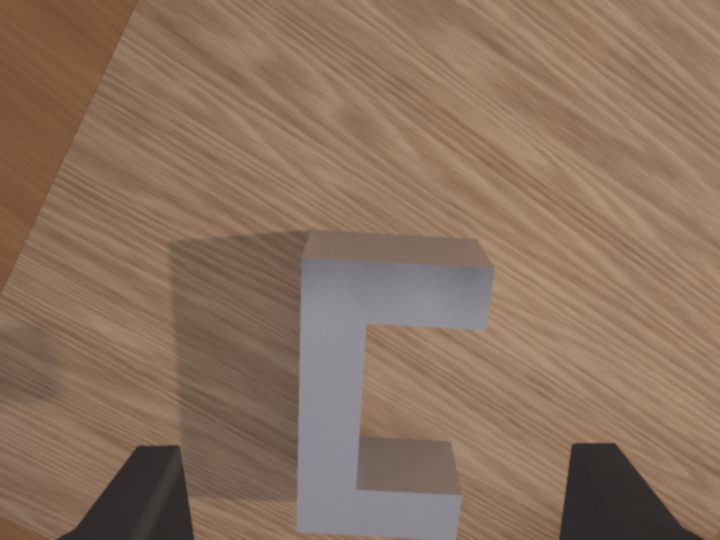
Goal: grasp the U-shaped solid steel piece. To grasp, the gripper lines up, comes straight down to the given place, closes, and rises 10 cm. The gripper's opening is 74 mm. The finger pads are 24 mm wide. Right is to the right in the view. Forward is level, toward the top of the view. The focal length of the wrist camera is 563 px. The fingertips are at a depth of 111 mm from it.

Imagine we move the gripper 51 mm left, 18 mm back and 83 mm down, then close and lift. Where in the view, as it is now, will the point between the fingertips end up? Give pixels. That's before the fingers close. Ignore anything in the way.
(224, 362)

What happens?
A finger hits the U-shaped solid steel piece on the way in.

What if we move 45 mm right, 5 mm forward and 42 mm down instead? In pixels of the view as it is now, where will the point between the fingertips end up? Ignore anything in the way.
(544, 365)
